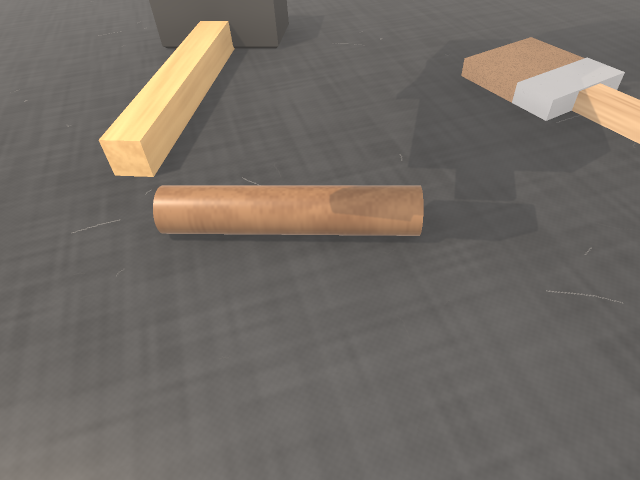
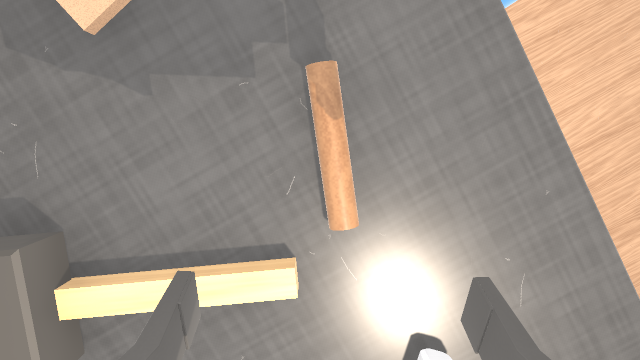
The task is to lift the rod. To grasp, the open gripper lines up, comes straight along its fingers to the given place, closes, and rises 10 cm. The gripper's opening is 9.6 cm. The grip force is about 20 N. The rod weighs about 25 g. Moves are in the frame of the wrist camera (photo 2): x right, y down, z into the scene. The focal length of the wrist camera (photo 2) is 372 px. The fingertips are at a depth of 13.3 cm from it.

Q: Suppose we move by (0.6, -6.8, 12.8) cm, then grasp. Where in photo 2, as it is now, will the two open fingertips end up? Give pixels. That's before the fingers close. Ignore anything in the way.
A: (267, 140) and (403, 145)

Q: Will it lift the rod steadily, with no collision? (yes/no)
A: yes
